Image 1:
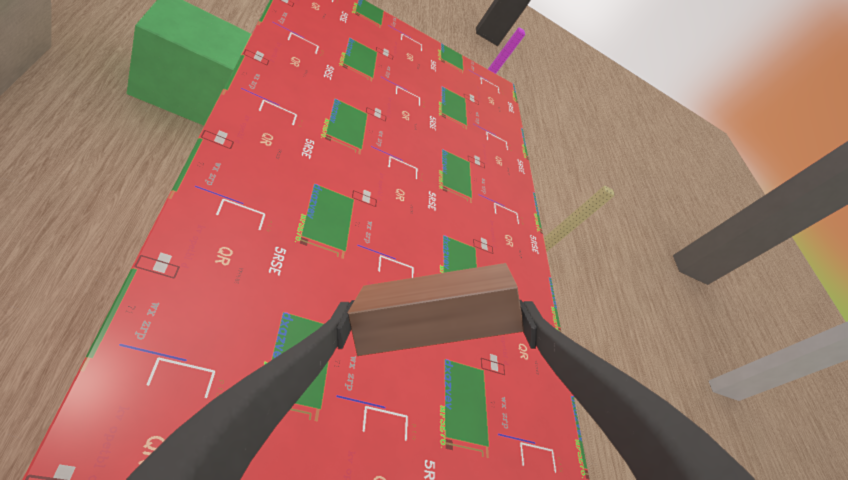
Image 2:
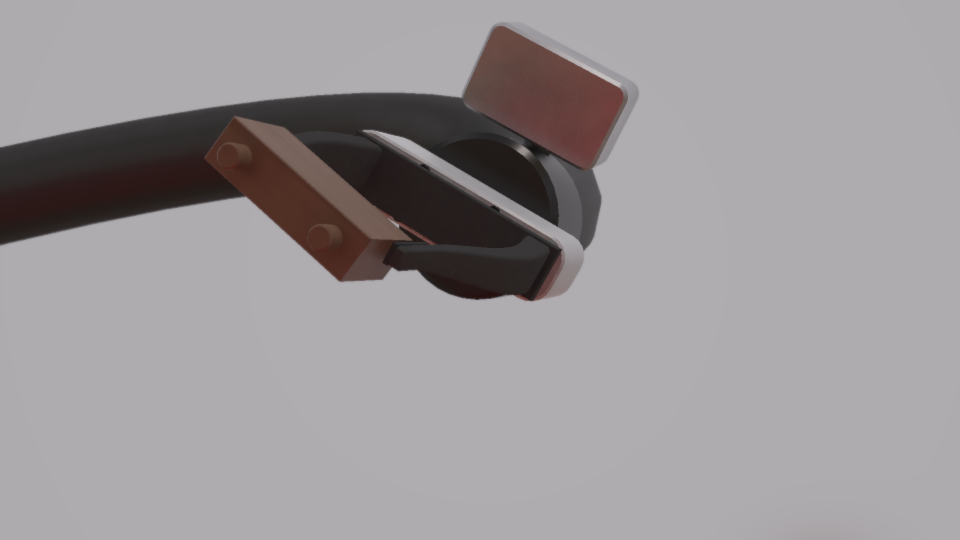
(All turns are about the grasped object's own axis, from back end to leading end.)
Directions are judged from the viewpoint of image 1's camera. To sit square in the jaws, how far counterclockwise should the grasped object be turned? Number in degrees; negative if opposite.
-9
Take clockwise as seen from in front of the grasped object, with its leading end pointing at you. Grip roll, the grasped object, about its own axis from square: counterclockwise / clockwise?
clockwise
